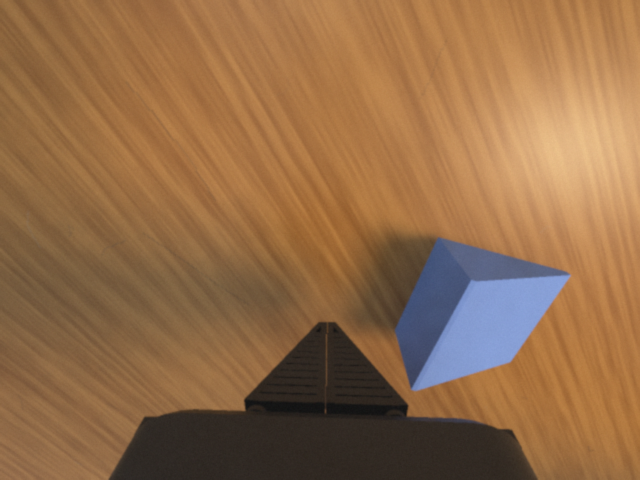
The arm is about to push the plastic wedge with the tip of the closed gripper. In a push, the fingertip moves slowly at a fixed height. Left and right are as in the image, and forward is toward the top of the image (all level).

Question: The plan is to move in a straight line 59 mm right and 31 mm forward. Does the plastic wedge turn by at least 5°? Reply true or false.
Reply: true
